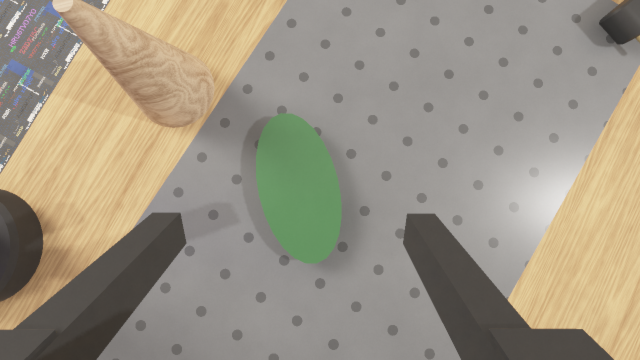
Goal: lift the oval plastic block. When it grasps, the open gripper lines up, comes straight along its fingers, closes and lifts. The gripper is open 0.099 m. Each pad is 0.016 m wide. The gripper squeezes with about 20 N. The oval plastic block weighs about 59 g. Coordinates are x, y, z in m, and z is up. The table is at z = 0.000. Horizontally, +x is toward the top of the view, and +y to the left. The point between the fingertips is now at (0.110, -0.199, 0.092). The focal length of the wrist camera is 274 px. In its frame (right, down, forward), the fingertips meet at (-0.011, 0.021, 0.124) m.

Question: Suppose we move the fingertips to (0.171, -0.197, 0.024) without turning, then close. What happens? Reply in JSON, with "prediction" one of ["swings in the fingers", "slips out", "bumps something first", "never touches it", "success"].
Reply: {"prediction": "never touches it"}

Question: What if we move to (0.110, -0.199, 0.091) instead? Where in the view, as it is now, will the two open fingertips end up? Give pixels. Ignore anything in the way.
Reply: (186, 226) and (403, 227)

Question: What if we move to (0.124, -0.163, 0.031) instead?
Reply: (174, 196) and (321, 196)

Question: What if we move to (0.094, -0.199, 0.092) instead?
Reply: (183, 263) and (404, 263)

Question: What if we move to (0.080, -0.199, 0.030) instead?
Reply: (228, 261) and (375, 262)

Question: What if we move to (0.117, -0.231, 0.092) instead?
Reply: (256, 211) and (473, 211)

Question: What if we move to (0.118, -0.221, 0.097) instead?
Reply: (229, 207) and (455, 208)

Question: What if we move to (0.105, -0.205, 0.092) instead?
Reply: (196, 238) and (415, 238)

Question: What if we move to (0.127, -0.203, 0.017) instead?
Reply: (240, 192) and (376, 193)
